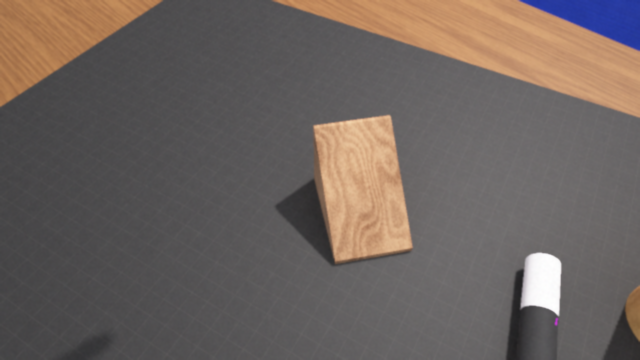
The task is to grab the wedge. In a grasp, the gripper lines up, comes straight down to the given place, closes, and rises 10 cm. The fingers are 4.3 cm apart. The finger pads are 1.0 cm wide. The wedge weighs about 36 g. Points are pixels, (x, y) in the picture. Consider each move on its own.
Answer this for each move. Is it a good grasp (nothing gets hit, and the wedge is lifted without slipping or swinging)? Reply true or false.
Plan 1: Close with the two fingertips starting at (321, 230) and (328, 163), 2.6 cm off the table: false
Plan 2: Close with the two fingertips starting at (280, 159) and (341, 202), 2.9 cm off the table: false
